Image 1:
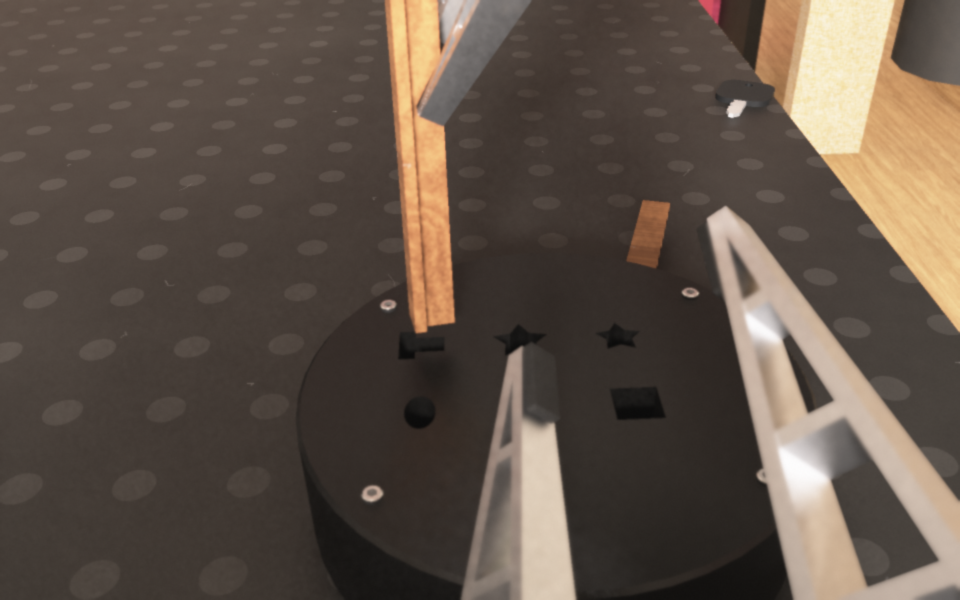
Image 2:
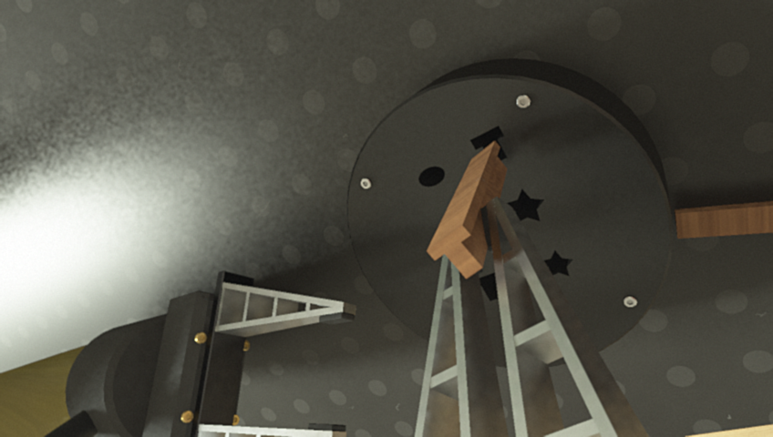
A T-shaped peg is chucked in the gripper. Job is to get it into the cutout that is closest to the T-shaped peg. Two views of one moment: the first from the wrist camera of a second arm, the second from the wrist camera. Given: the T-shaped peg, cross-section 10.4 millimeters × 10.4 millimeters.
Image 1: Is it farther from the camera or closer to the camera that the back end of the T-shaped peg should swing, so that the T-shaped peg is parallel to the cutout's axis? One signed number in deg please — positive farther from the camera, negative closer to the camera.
-8
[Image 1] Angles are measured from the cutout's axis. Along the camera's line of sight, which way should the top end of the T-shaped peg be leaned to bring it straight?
Toward the camera
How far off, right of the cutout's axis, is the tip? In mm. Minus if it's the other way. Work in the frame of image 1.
3.3
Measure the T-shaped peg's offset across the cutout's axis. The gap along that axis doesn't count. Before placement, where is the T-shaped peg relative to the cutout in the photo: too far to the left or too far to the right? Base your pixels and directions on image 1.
It's too far to the right.
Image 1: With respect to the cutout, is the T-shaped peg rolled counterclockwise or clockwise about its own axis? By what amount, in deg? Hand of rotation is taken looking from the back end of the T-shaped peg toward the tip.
Counterclockwise, 11°
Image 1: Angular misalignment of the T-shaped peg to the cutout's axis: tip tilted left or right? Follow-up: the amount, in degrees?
0°
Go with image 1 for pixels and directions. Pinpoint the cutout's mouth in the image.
(421, 344)
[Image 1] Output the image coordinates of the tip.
(432, 320)
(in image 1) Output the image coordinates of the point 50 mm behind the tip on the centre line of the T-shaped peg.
(420, 129)
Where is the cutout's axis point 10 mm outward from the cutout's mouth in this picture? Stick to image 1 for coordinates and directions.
(419, 313)
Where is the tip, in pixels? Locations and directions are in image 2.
(492, 161)
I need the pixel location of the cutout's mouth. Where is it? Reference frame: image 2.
(491, 147)
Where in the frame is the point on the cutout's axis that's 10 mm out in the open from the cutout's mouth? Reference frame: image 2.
(485, 156)
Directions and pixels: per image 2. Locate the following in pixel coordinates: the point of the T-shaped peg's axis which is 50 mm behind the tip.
(475, 210)
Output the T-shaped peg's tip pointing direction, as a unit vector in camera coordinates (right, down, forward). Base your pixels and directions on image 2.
[0.26, -0.36, 0.90]
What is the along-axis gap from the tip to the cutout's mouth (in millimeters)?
7.3 mm
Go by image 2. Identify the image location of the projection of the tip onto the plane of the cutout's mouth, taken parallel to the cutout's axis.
(496, 154)
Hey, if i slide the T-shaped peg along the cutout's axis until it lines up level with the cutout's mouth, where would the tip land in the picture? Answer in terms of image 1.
(434, 343)
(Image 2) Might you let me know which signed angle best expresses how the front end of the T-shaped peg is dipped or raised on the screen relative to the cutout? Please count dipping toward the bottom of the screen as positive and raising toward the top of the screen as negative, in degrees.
+5°
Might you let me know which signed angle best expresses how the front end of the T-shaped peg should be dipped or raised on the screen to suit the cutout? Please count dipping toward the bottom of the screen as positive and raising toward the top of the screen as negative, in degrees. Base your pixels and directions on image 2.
-5°
